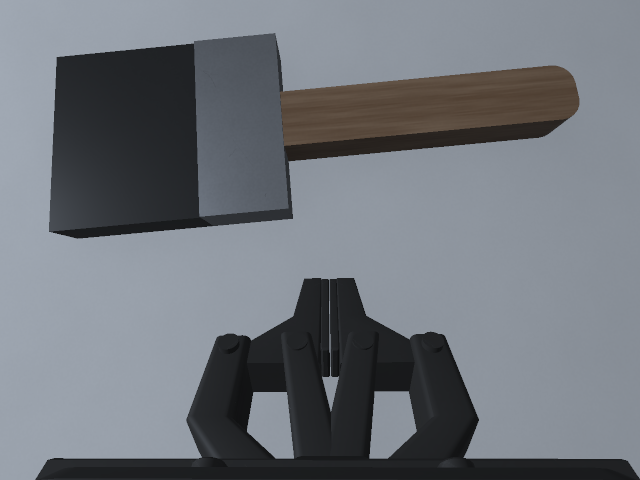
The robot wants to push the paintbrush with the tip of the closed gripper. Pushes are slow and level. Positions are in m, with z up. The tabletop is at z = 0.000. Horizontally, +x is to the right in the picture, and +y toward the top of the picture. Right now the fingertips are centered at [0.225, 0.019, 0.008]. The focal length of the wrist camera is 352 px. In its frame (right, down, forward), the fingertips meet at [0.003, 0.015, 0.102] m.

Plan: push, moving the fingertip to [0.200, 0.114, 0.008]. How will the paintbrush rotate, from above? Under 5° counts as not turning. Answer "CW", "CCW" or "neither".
CCW
